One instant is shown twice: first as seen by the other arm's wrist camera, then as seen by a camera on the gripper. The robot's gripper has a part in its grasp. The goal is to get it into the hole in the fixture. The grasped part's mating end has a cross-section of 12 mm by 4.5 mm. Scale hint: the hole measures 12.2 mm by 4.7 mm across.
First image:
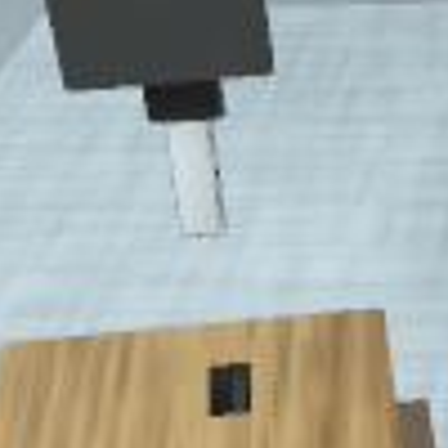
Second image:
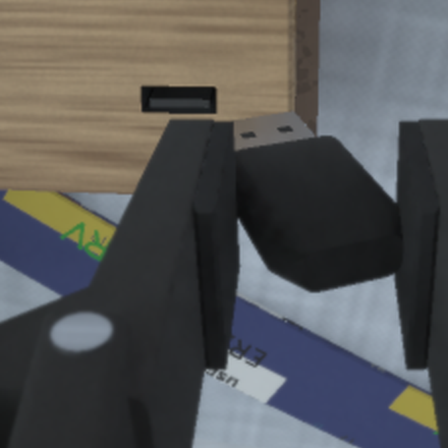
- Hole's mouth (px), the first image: [229, 388]
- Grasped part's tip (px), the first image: [205, 234]
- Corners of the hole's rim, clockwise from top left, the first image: [208, 365], [251, 361], [251, 412], [207, 417]
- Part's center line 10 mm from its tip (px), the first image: [191, 139]
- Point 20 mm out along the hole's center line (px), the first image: [198, 213]
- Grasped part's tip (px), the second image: [255, 130]
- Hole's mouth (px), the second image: [178, 99]
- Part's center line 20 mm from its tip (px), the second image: [302, 195]
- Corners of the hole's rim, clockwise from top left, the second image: [139, 85], [216, 86], [217, 114], [141, 112]
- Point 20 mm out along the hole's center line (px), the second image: [158, 156]
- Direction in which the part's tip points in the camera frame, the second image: [-0.35, -0.37, 0.86]
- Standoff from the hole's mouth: 12 mm
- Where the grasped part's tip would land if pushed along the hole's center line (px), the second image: [260, 96]
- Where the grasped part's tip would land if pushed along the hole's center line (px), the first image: [223, 337]
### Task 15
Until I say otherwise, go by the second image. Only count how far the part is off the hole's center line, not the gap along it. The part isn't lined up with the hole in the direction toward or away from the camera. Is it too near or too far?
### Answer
Too near
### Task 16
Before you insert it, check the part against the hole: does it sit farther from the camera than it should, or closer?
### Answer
Closer
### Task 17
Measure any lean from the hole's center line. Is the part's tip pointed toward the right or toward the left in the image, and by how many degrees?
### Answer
Toward the left, 20.0°
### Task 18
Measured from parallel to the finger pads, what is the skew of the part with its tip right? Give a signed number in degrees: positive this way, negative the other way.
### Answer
-20.7
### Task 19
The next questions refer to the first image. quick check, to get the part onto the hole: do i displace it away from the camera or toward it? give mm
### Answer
toward the camera, 13 mm
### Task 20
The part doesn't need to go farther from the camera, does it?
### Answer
No, it doesn't.
